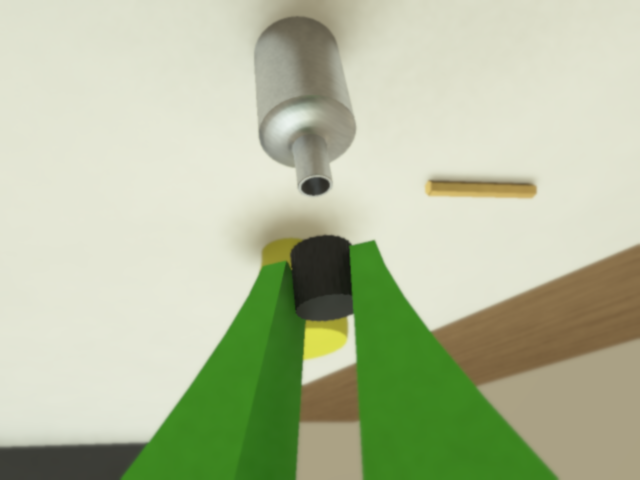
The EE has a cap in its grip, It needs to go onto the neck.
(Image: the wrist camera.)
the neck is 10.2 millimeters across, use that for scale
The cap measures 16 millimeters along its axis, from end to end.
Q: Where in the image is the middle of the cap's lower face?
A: (321, 251)
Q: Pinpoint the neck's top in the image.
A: (315, 186)
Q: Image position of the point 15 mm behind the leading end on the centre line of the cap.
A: (329, 306)
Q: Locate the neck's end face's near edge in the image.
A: (313, 174)
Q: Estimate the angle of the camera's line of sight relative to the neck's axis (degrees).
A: 51 degrees
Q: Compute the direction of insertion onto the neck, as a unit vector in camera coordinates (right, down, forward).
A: [-0.12, -0.84, 0.52]
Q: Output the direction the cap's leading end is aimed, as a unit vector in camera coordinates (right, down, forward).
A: [-0.12, -0.84, 0.52]
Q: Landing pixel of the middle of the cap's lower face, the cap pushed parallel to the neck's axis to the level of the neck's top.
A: (312, 186)
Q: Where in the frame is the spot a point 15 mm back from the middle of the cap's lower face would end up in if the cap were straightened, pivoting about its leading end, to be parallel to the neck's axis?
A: (329, 306)
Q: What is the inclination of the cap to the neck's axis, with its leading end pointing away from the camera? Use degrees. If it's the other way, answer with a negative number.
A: 0
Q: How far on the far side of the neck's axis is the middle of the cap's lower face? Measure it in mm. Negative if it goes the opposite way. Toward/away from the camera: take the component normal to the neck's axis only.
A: -0.2
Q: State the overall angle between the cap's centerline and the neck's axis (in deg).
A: 0 degrees
